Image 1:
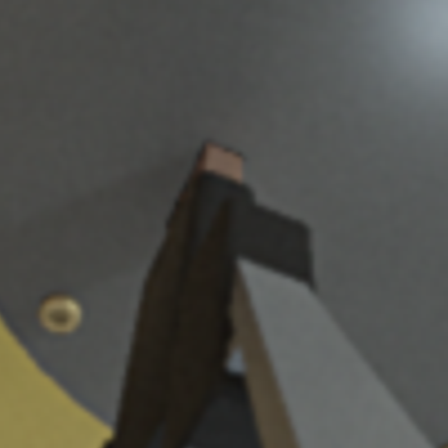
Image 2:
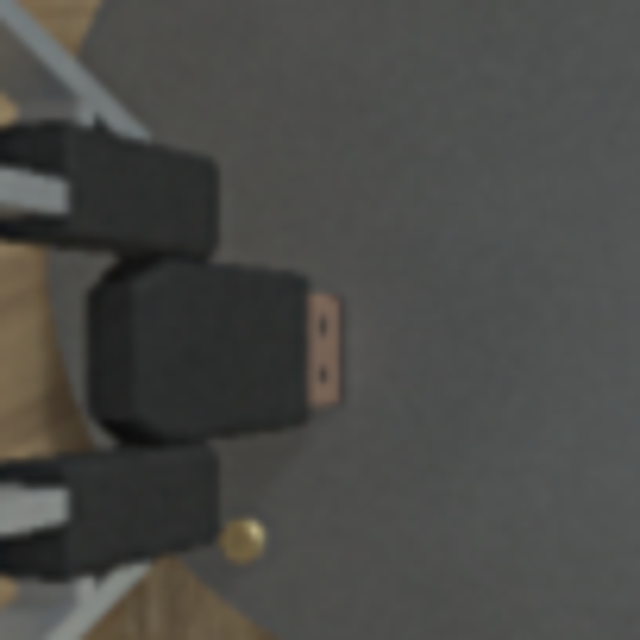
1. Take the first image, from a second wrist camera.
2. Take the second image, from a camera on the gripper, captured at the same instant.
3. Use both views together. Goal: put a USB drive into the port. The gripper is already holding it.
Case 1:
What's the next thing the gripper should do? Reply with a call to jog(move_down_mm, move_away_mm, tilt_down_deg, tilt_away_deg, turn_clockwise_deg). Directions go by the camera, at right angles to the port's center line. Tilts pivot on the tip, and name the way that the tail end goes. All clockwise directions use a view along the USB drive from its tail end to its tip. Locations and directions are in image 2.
jog(0.0, 0.1, 0, 0, 0)

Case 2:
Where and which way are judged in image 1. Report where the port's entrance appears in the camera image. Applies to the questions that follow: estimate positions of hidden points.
(203, 192)

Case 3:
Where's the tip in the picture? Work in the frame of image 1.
(204, 193)

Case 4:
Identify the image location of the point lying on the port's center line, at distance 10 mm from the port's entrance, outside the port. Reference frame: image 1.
(198, 231)

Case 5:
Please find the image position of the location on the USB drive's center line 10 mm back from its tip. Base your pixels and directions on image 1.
(199, 232)

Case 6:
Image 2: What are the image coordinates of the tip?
(321, 350)

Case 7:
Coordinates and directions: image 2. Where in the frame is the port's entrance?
(321, 350)

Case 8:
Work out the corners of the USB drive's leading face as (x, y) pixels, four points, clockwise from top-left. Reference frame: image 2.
(303, 297), (340, 297), (340, 403), (303, 402)

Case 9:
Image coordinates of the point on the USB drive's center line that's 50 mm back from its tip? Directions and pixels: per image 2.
(116, 351)

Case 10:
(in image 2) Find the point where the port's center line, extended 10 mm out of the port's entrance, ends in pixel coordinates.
(289, 350)

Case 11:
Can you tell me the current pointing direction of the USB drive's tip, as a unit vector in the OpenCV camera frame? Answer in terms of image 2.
[0.41, 0.00, 0.91]

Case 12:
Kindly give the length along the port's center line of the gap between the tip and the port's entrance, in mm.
0.2 mm

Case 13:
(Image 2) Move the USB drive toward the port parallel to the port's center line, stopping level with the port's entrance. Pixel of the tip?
(322, 350)

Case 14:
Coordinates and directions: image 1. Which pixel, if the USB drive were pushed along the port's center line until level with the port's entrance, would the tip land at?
(204, 192)

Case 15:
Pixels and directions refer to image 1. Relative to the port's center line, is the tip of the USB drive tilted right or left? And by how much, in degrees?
0 degrees
